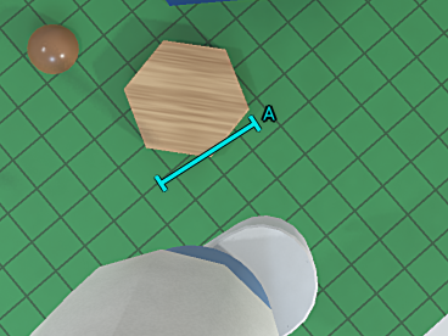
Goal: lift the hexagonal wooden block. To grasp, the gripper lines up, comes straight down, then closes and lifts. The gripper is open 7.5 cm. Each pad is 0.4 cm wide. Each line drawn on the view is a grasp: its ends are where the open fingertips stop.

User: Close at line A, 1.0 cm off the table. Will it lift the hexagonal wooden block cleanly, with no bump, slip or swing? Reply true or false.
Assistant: false
